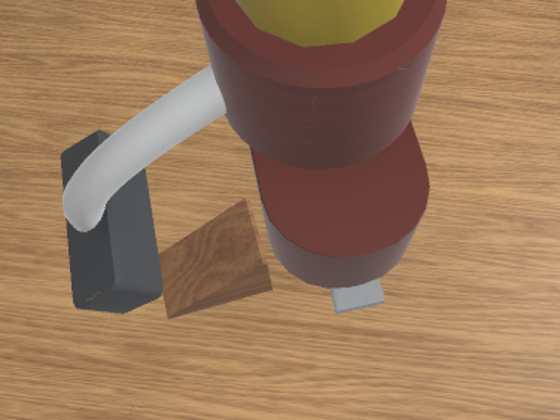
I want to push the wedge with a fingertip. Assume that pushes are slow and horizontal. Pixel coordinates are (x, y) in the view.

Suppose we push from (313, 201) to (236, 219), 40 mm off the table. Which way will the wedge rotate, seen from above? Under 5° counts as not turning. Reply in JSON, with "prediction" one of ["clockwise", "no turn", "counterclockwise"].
{"prediction": "counterclockwise"}
